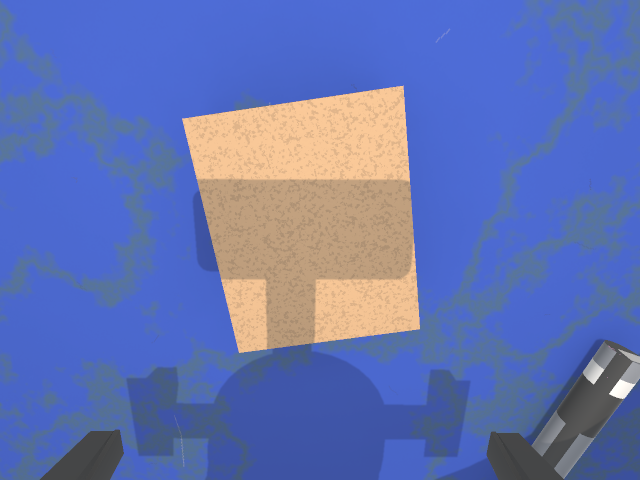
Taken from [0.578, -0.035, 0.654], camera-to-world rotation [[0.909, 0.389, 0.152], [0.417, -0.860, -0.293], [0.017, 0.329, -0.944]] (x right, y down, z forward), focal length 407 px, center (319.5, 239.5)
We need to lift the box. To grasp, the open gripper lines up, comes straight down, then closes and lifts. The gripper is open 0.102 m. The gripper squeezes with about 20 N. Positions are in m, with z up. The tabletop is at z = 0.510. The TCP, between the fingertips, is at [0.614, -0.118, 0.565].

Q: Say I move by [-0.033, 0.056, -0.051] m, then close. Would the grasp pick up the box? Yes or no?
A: Yes
